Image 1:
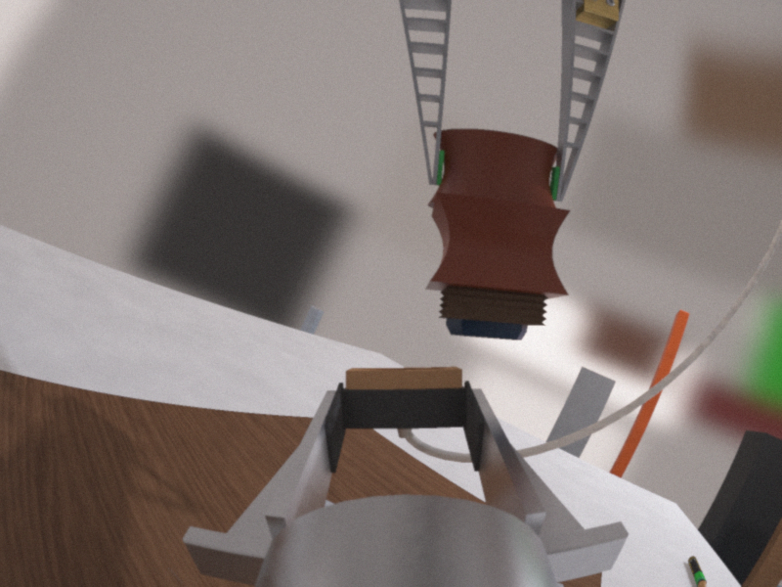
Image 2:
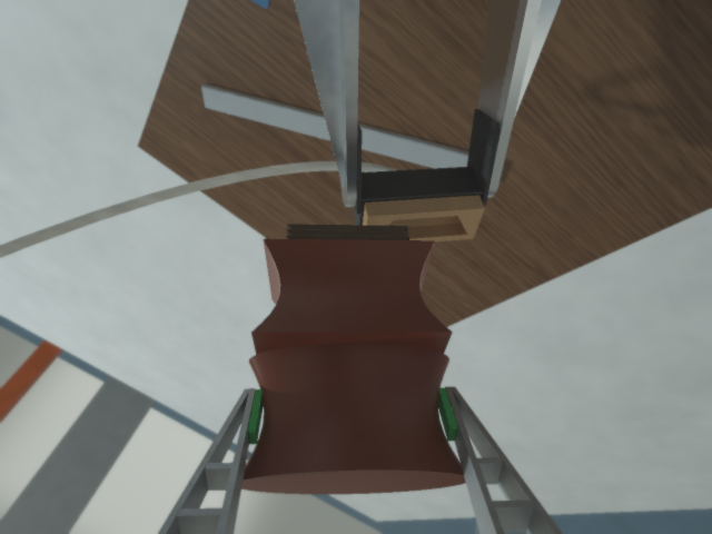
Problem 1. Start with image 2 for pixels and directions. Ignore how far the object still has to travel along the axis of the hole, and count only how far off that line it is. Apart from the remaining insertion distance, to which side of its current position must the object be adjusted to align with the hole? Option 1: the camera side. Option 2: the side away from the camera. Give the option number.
2
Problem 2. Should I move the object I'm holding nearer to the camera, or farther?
I should move it farther.
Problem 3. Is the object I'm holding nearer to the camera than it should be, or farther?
It's nearer than it should be.
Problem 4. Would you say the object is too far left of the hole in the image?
Yes
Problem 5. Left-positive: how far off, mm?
28.8 mm
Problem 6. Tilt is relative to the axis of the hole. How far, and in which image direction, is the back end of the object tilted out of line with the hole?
5° to the left
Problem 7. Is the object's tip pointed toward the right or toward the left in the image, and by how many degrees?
Toward the right, 5°
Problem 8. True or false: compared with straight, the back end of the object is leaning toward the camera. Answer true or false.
true
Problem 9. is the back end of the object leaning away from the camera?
no
